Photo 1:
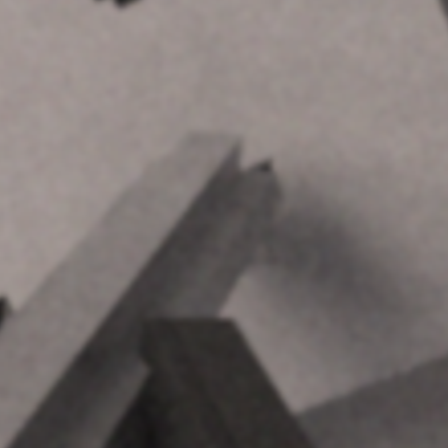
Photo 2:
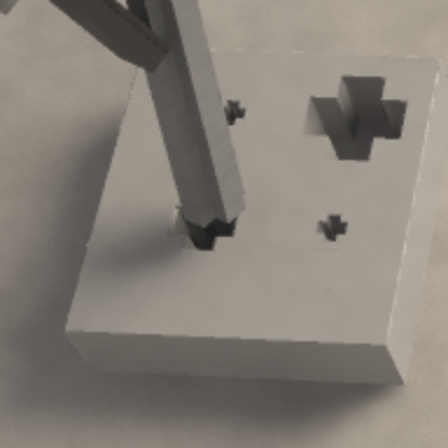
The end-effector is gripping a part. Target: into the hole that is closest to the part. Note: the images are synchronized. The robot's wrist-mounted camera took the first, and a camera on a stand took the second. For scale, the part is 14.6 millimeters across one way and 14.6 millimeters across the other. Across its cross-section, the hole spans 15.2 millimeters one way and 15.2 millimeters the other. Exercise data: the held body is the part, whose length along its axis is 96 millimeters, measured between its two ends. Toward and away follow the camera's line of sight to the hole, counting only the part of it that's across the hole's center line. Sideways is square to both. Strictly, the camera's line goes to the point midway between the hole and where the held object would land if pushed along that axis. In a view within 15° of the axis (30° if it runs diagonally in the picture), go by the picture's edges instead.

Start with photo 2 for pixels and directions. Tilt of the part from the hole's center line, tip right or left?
Left
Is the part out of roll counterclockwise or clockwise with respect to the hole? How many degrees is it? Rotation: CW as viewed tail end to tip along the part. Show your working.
Across its tip, its midline runs from (194, 223) to (235, 190)
Matched to the hole, that would run from (206, 225) to (223, 187)
So it's rolled about 26° clockwise
So: Clockwise, 26°
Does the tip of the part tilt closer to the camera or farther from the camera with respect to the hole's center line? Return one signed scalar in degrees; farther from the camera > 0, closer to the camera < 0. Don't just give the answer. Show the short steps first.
Tip at (214, 206)
50 mm back along its center line: (173, 46)
If it were straight, that would be at (155, 101)
The difference has a component of 49.3 px farther from the camera
At about 3.46 px/mm, that's 49.3 / 3.46 = 14.2 mm
Its tail end leans asin(14.2 / 50) = 16° that way, so its tip points closer to the camera
So: -16
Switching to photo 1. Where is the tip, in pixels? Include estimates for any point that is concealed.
(210, 191)
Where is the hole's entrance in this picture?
(223, 215)
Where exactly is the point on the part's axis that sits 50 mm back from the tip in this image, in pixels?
(92, 352)
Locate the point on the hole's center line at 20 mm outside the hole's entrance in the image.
(246, 244)
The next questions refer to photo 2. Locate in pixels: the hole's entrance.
(203, 222)
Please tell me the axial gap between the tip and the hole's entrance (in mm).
7.4 mm
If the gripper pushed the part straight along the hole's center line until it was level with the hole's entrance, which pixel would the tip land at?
(222, 220)
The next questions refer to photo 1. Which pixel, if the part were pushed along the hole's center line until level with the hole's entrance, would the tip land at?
(204, 183)
